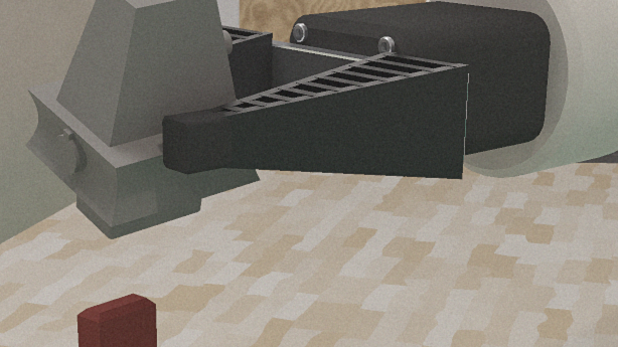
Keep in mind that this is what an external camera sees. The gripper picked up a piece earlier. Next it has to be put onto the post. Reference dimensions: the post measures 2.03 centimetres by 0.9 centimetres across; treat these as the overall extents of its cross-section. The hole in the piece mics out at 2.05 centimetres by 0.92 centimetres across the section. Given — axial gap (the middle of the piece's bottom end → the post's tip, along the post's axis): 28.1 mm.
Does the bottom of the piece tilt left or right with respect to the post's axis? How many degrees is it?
6 deg left

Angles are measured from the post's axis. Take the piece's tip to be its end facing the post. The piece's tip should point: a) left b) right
b

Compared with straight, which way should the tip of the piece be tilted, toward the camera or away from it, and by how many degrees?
Toward the camera, 19°

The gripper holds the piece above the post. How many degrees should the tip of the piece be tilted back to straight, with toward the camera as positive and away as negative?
+19°

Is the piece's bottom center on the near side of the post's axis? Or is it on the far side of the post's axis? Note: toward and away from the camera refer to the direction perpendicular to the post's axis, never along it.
near side

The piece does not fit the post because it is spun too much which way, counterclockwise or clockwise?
clockwise

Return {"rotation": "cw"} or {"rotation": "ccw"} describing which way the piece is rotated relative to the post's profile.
{"rotation": "cw"}
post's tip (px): [116, 302]
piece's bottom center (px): [138, 209]
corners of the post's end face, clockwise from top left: [86, 308], [133, 293], [146, 297], [99, 313]
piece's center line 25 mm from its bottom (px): [146, 124]
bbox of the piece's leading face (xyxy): [74, 179, 202, 241]
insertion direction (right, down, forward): [0.00, 0.95, 0.33]
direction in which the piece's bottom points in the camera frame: [-0.13, 0.79, 0.60]
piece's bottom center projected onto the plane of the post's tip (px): [141, 312]
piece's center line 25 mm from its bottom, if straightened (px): [135, 111]
